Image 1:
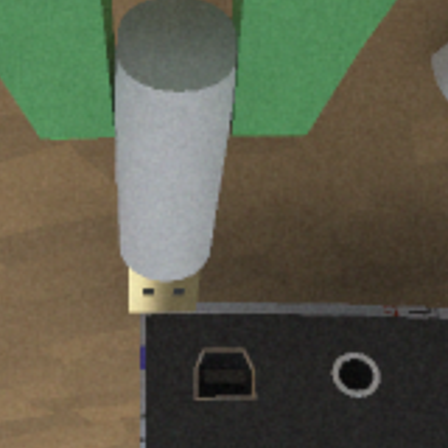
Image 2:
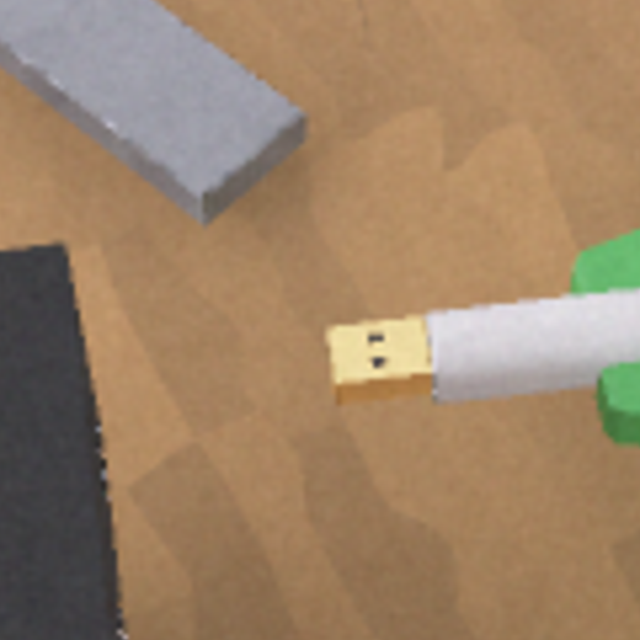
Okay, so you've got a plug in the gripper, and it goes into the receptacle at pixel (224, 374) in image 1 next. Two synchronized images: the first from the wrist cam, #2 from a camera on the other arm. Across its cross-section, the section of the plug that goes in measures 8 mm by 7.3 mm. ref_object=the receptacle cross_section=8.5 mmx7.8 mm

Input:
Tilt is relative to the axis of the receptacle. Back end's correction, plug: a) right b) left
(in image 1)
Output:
b
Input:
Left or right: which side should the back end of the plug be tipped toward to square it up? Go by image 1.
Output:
Left
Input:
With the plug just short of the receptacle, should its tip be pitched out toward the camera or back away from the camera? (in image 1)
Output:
Out toward the camera
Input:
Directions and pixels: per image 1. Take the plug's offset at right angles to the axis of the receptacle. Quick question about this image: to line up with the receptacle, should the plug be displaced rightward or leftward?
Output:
It should be displaced rightward.
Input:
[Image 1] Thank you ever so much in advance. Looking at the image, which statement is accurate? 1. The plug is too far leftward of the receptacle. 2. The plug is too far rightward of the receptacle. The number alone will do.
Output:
1
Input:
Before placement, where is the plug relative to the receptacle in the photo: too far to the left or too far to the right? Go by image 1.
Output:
It's too far to the left.
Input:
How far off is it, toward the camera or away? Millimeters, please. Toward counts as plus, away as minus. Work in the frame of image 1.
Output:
+2.0 mm
